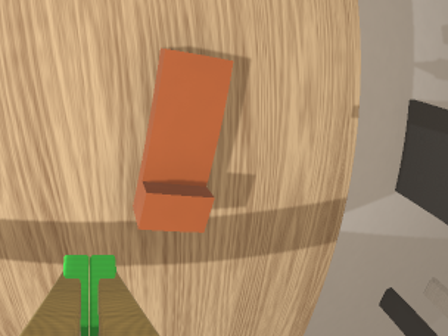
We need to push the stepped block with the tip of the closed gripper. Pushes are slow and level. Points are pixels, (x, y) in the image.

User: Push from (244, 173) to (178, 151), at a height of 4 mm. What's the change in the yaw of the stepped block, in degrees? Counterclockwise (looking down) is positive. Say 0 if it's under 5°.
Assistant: 0
